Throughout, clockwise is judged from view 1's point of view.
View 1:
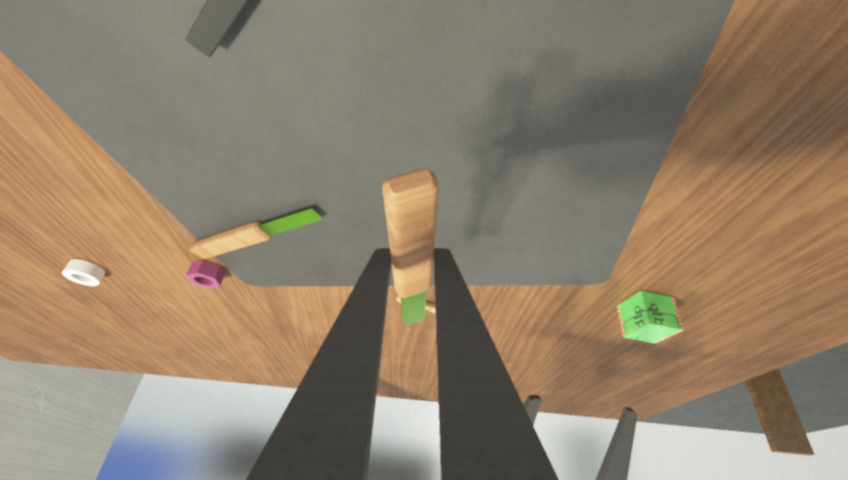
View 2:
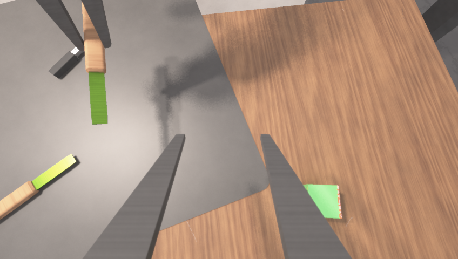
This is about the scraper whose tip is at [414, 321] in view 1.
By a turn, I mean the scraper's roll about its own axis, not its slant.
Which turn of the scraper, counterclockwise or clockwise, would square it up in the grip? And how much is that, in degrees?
Clockwise, 20.4°
